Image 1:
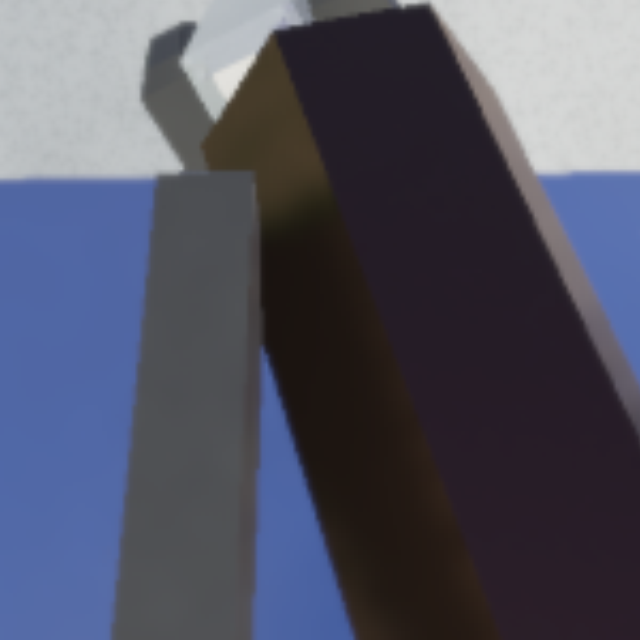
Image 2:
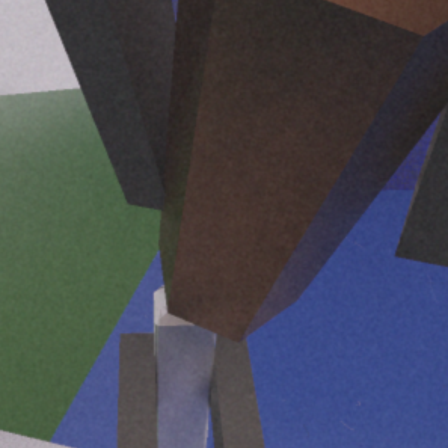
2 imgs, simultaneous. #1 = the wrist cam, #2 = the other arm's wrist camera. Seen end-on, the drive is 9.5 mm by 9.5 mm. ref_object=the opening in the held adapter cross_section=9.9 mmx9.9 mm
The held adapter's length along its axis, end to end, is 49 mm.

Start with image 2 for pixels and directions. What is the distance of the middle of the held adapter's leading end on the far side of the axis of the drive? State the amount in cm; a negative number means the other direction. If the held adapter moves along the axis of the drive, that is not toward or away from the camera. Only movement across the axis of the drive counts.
-0.23
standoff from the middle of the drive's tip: 0.59 cm
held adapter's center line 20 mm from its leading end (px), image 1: [437, 334]
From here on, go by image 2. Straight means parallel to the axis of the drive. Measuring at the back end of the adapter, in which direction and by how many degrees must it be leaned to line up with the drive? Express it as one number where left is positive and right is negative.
+5°
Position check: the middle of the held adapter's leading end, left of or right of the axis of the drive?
right
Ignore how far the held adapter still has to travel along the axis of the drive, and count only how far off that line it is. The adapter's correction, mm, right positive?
-5.9 mm
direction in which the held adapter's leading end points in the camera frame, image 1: [-0.28, -0.75, 0.60]
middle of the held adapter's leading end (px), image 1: [348, 113]
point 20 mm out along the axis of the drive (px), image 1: [243, 170]
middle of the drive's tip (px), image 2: [185, 296]
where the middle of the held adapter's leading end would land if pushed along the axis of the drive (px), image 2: [223, 307]
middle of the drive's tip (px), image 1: [263, 91]
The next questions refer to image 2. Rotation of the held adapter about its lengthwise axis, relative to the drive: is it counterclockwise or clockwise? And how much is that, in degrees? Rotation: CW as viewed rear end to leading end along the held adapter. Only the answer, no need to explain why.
6 degrees counterclockwise
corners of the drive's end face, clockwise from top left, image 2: [159, 283], [208, 282], [212, 310], [160, 311]
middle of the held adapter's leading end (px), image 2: [226, 272]
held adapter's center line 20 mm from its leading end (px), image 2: [257, 190]
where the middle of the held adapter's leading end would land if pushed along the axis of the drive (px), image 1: [349, 93]
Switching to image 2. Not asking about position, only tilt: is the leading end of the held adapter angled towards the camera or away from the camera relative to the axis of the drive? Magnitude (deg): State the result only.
34 degrees away
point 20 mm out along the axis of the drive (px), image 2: [190, 165]
